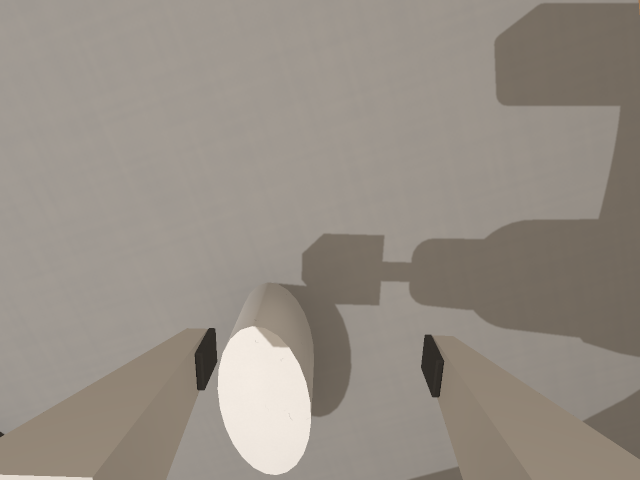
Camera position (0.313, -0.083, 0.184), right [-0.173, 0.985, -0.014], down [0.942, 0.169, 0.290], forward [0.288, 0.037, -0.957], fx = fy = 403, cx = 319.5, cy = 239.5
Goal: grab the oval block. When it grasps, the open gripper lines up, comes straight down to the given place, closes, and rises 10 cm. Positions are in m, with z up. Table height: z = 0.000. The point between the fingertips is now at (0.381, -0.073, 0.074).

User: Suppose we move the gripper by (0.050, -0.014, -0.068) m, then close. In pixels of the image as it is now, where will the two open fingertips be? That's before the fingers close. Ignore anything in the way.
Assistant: (213, 353) and (339, 357)

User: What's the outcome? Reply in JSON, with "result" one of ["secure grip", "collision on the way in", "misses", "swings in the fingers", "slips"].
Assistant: {"result": "secure grip"}

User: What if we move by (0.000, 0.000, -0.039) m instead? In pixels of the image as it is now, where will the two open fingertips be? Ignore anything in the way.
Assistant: (241, 293) and (400, 297)

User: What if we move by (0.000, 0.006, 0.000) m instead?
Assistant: (237, 348) and (442, 354)

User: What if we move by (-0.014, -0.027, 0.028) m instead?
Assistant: (78, 338) and (351, 346)
